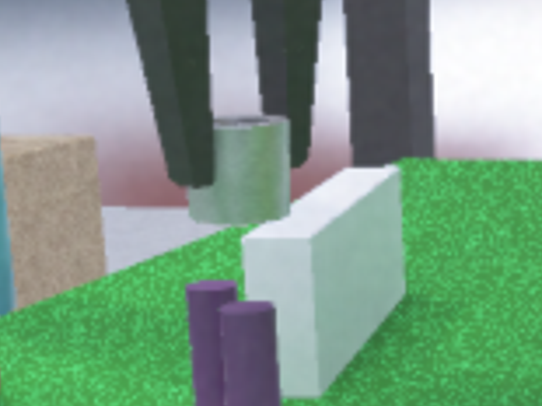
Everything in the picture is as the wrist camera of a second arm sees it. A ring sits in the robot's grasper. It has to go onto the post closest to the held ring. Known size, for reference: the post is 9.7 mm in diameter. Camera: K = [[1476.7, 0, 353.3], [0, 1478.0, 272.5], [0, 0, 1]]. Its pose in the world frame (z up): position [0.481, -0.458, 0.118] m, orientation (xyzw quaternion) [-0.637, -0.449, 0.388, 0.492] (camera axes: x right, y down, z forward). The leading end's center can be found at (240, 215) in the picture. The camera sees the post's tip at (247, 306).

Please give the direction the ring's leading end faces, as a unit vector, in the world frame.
[-0.02, -0.03, -1.00]
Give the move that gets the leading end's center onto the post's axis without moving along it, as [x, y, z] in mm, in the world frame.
[-0.1, 0.1, 0.0]
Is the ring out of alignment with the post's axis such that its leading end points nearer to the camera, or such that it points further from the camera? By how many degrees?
further, 1°
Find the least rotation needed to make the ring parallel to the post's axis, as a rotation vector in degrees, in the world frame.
[2, -1, 0]
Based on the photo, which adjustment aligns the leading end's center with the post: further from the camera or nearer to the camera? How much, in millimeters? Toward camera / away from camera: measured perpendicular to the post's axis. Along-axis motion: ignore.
Can't tell exactly from this view: somewhere between 2.0 mm nearer and 10.0 mm further. A closer look or another angle would help.
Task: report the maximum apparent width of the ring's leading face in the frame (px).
102 px
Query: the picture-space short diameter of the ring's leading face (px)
19 px
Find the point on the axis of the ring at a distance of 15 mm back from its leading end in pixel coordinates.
(236, 127)
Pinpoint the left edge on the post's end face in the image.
(219, 308)
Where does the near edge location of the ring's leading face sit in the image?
(240, 225)
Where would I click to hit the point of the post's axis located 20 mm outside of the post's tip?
(239, 192)
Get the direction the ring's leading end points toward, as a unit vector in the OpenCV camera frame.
[0.02, 0.97, 0.23]
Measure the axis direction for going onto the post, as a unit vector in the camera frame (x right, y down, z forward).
[0.05, 0.98, 0.22]
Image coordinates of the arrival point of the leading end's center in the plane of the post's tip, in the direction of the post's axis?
(246, 307)
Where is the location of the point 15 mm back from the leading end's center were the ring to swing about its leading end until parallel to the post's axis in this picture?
(233, 127)
